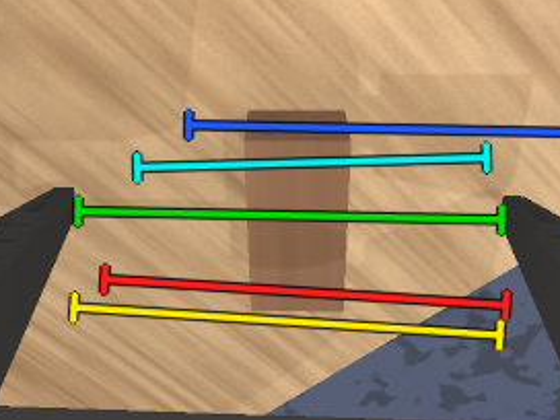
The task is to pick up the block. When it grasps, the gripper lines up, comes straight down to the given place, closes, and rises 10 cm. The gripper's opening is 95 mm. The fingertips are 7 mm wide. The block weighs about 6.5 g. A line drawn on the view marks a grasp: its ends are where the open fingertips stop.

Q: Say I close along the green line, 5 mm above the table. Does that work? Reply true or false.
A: true
